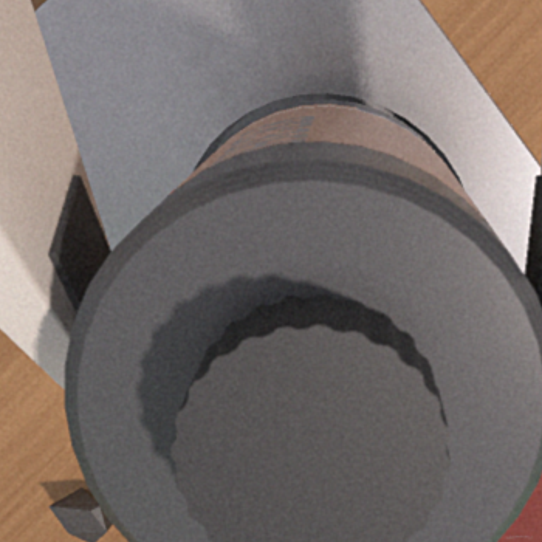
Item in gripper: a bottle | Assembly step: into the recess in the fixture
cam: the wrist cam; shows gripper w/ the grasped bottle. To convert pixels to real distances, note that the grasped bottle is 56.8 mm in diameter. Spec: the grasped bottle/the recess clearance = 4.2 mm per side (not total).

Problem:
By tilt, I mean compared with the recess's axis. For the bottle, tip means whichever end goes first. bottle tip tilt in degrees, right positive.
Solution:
-5
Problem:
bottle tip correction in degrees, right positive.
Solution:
5
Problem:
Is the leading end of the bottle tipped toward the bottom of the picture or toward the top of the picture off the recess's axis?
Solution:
down
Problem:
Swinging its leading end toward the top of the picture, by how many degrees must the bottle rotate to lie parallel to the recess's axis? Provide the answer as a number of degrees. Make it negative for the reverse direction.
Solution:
+2
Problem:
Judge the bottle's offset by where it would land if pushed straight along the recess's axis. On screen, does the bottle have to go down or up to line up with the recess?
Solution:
Down
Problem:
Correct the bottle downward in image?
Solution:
Yes
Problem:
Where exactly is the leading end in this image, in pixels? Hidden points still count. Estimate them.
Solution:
[330, 239]
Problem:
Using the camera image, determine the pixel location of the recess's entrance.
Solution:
[327, 246]
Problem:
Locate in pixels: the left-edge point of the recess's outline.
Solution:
[179, 246]
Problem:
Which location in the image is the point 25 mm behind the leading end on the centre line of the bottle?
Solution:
[328, 267]
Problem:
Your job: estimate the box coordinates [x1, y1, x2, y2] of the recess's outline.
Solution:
[179, 93, 475, 383]
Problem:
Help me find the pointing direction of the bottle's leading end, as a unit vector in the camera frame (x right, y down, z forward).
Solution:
[-0.08, -0.33, 0.94]
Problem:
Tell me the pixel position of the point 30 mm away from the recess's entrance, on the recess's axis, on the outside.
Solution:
[311, 285]
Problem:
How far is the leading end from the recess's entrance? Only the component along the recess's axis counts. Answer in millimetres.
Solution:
9.6 mm
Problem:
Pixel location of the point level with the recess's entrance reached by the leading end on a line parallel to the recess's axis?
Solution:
[334, 229]
